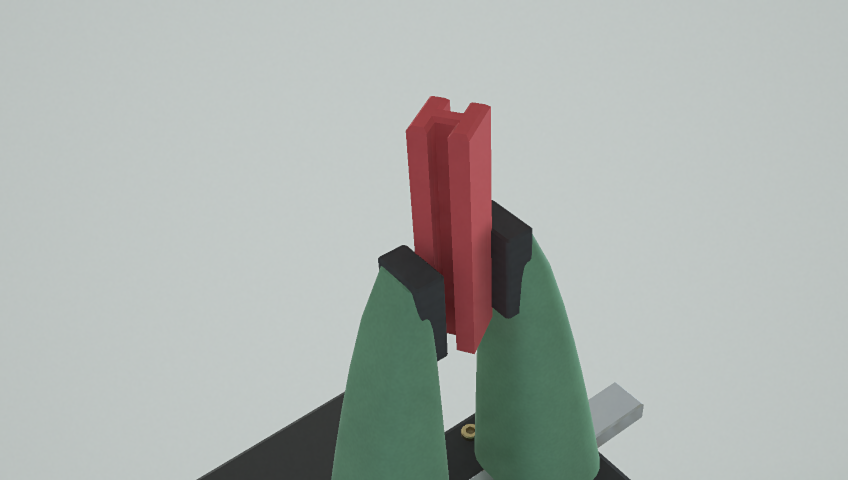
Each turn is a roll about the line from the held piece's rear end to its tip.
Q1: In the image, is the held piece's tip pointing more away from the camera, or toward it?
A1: Toward
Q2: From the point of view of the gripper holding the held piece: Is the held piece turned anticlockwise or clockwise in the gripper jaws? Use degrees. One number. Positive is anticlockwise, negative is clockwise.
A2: -32
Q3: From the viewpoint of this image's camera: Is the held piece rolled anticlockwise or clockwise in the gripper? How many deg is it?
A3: 32° anticlockwise
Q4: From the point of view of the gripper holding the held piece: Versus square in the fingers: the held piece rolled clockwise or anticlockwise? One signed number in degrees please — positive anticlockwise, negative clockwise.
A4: -32
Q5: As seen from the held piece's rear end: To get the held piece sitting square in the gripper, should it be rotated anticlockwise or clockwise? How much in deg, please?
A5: 32° anticlockwise
